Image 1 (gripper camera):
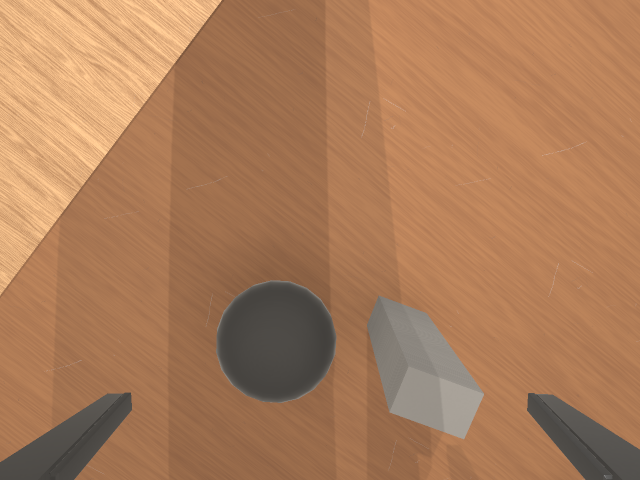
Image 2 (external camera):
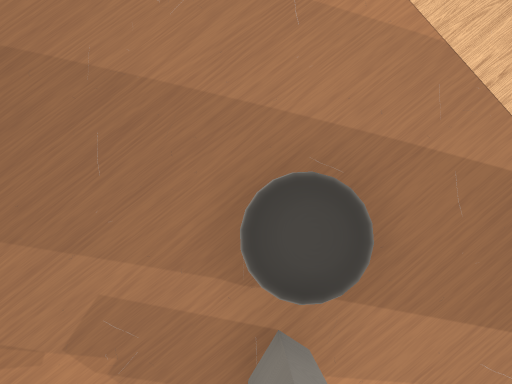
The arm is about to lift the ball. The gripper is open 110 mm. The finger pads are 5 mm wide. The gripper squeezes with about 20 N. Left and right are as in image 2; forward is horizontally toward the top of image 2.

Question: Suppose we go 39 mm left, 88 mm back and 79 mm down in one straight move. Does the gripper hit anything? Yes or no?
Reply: Yes
